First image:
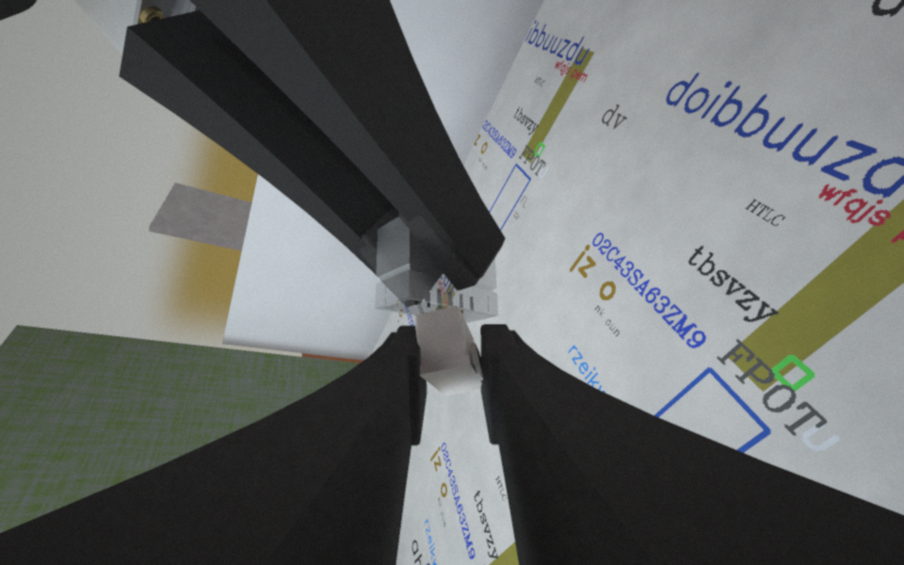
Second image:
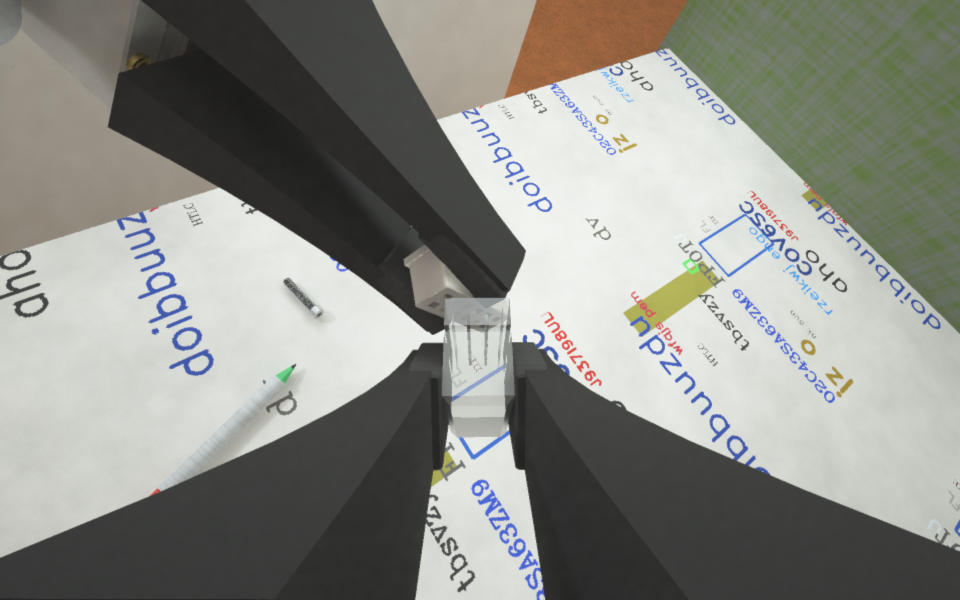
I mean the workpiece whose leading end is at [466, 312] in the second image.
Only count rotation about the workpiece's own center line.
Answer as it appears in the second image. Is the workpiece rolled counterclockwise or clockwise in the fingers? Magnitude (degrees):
clockwise, 10 degrees
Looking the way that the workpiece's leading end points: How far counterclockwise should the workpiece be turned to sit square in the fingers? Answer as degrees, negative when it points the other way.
-10
